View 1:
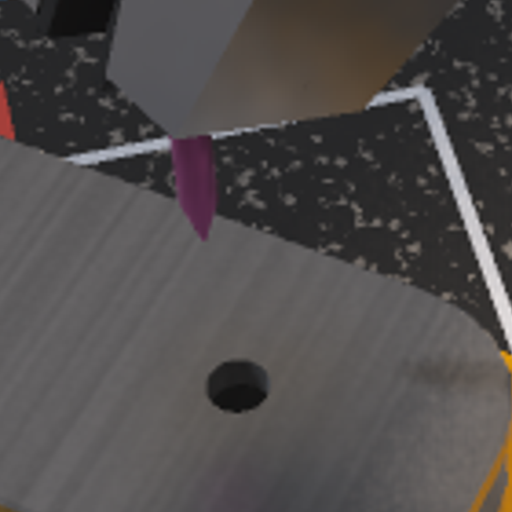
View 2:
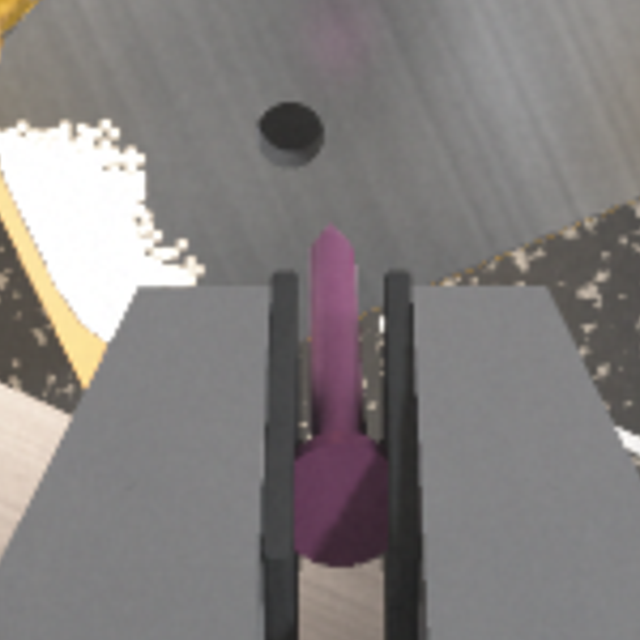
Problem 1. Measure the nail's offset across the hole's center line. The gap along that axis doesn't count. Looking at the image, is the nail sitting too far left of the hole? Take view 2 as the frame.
No

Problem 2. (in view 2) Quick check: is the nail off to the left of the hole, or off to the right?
It's off to the right.

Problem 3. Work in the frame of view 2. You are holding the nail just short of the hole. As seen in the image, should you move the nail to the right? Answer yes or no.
No
